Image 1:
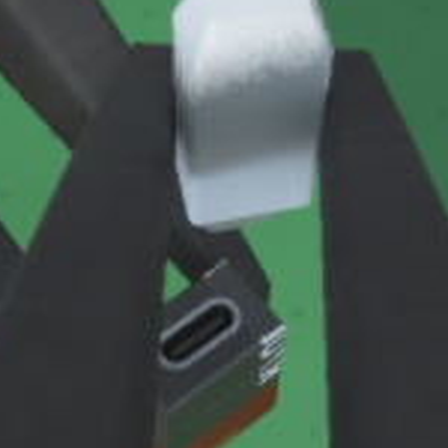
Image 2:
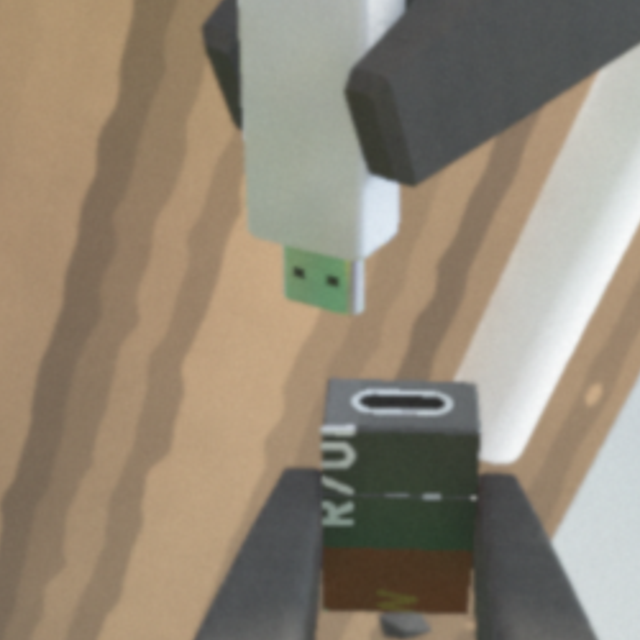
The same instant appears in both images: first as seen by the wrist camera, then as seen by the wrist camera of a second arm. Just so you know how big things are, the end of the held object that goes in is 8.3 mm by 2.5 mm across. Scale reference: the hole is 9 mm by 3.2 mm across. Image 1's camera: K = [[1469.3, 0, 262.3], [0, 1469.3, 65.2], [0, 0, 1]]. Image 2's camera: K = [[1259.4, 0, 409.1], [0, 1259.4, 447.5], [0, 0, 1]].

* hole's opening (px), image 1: x=197, y=333
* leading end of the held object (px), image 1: x=241, y=216
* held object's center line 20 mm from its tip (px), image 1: x=247, y=112
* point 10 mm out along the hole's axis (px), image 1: x=198, y=292
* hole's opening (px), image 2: x=402, y=402
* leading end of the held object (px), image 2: x=322, y=303
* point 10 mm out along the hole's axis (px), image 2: x=405, y=315
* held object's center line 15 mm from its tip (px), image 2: x=322, y=151
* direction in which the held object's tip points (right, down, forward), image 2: [-0.03, 0.84, 0.54]
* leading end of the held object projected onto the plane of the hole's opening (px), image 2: x=323, y=415
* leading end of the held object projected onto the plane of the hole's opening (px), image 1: x=238, y=270

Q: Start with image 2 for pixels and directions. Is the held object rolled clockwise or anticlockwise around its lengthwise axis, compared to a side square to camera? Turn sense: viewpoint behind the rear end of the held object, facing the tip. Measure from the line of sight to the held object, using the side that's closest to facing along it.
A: clockwise

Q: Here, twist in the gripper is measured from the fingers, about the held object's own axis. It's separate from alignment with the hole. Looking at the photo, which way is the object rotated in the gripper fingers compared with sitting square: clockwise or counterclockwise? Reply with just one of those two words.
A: counterclockwise

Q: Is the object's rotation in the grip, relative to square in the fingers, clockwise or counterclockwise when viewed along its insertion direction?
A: Counterclockwise

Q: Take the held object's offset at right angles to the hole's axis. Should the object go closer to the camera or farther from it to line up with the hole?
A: Farther

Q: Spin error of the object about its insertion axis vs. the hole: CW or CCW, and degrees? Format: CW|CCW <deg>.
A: CW 26

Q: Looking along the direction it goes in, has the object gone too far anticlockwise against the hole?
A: No

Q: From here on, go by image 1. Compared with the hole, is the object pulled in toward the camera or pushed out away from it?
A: Pushed out

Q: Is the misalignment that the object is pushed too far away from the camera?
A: Yes

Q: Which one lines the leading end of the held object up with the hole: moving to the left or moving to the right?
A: left
